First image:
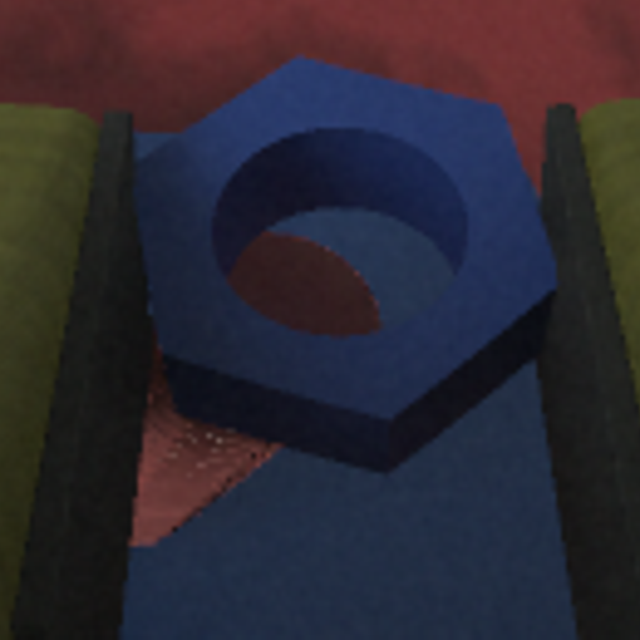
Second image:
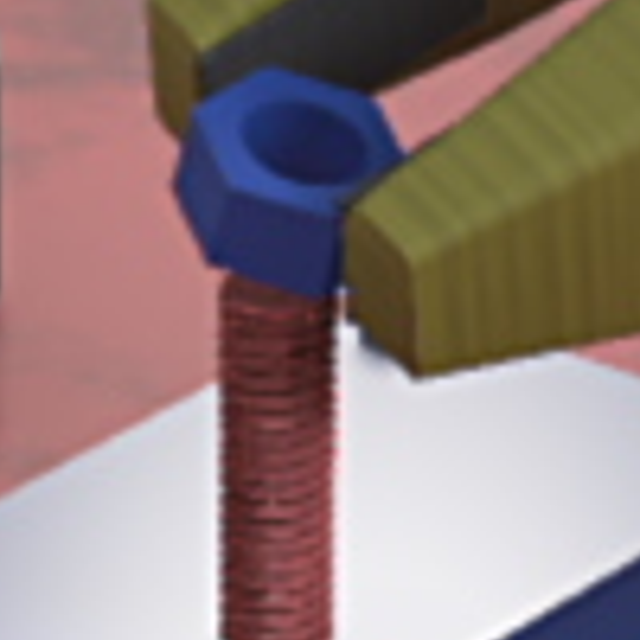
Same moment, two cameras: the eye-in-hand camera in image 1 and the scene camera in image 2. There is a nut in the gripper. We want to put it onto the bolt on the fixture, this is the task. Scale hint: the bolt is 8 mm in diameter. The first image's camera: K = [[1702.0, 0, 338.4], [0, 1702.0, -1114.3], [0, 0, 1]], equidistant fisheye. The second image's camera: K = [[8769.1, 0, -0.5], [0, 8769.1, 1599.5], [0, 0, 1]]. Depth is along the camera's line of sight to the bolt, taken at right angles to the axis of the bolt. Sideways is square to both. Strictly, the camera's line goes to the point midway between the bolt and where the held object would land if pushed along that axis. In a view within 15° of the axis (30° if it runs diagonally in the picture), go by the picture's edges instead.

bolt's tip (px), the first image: [285, 314]
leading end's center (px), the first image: [341, 302]
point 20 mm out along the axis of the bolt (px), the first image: [505, 76]
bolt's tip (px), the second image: [278, 285]
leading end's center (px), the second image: [279, 225]
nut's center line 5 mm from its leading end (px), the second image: [297, 165]
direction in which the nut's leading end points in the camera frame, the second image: [-0.21, 0.65, 0.73]
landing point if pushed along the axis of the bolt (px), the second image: [278, 278]
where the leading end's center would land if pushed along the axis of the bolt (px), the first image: [307, 335]
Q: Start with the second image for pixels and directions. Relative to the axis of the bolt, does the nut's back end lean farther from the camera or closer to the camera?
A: closer
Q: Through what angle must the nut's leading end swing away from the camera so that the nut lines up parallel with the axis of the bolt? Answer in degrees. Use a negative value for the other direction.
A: -15.5
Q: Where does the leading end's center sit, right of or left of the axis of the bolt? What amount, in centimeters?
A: 0.00 cm
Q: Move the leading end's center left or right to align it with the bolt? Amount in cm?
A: 0.00 cm
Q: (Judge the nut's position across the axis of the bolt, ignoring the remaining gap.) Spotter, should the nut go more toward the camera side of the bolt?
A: Yes
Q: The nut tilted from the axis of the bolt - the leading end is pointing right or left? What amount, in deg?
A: left, 13.3°
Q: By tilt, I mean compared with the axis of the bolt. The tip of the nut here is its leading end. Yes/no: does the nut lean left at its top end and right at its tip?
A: no
